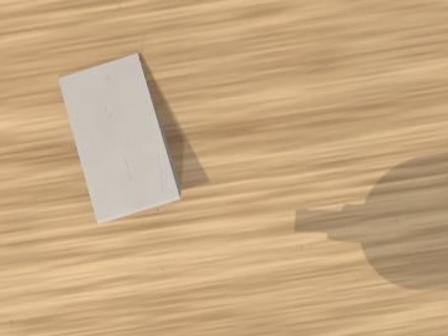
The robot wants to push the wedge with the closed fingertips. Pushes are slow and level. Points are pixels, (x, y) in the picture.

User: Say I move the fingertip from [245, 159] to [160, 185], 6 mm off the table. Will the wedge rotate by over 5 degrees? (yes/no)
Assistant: yes
